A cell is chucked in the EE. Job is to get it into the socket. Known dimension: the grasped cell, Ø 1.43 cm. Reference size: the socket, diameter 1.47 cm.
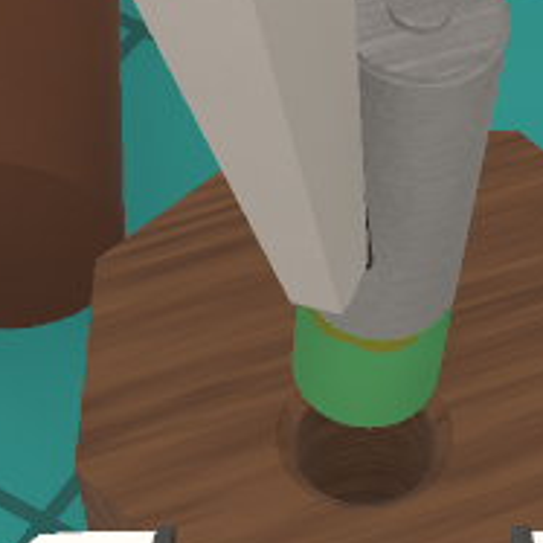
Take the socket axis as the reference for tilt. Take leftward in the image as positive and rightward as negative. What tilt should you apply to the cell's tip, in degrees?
-5.3°

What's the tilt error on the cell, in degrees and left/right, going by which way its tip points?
5.3° left

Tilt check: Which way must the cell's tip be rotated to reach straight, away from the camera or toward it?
The tip must be rotated 2.7° toward the camera.
